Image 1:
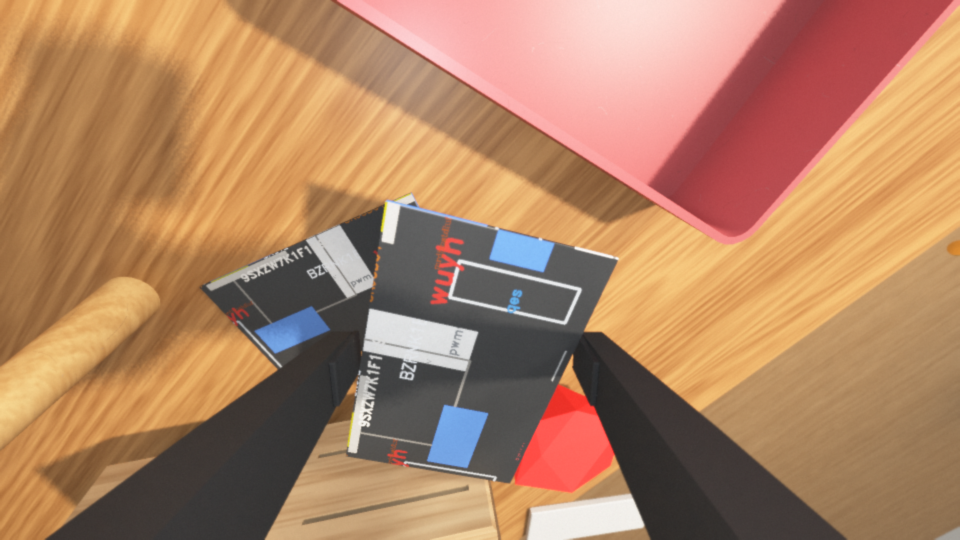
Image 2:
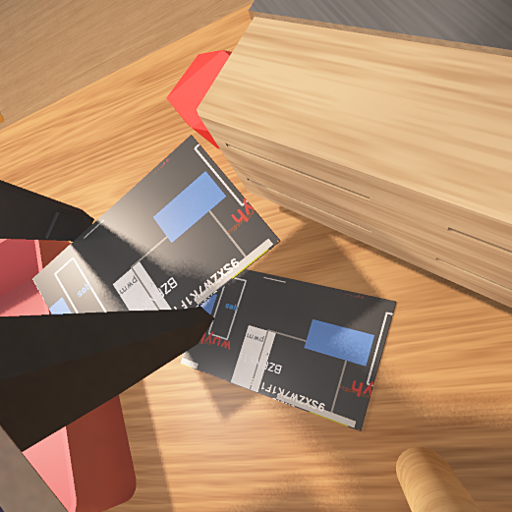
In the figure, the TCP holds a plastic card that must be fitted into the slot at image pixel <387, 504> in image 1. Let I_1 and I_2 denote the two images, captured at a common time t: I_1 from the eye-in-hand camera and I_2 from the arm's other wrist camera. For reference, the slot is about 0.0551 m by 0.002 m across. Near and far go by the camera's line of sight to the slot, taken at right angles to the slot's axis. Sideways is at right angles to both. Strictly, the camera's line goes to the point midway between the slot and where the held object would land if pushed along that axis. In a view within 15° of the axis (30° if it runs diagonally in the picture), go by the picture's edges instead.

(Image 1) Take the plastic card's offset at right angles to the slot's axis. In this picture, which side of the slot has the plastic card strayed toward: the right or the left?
It has strayed toward the right.
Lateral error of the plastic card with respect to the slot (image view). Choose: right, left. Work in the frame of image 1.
Right
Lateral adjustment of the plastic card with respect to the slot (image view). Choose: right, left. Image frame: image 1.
Left
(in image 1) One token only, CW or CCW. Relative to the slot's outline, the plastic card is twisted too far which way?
CW
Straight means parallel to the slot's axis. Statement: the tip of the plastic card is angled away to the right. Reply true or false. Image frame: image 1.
false
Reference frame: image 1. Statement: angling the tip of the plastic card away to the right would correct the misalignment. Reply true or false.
true
